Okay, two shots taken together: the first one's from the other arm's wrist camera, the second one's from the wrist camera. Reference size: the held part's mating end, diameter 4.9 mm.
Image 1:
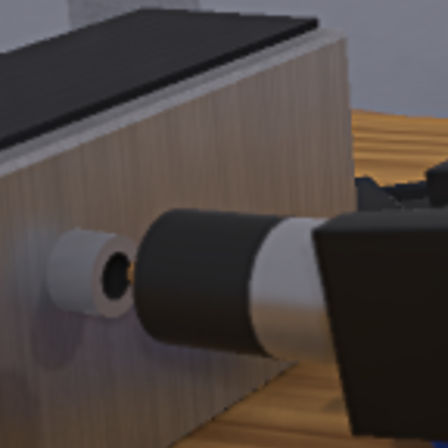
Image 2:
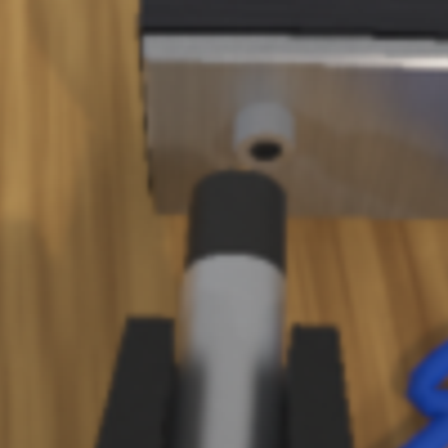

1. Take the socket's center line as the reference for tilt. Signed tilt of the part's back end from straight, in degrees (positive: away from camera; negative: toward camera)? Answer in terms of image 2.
-3°
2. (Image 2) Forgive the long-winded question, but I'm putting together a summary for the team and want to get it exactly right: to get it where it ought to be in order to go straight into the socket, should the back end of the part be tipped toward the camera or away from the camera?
Away
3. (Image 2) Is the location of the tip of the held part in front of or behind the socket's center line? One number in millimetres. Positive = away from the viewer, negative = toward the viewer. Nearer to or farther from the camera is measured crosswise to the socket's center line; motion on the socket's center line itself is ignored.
-2.8
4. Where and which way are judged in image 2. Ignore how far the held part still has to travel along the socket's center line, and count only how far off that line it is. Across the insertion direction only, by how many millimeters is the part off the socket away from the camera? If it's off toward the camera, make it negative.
-2.8 mm
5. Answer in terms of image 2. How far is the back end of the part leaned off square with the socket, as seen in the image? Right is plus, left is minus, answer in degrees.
-2°
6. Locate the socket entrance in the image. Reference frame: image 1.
[116, 276]
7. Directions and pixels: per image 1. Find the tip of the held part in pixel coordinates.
[138, 272]
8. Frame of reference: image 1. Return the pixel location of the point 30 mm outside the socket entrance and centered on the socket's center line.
[351, 310]
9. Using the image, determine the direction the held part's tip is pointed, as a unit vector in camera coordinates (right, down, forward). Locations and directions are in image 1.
[-0.85, -0.03, 0.53]
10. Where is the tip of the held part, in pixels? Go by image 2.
[239, 173]
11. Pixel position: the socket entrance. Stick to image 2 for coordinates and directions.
[265, 151]
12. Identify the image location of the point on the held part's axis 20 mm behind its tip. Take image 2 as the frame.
[234, 285]
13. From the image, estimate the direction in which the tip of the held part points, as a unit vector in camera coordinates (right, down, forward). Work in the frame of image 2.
[0.07, -0.80, 0.59]
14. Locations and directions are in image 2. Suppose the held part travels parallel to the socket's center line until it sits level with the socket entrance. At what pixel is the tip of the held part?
[239, 140]
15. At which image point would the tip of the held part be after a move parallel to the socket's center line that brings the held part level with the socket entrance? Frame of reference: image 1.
[91, 265]
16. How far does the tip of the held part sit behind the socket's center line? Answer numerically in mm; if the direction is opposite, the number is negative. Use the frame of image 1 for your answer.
-4.8
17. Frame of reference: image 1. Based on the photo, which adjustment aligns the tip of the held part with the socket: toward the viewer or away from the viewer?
away
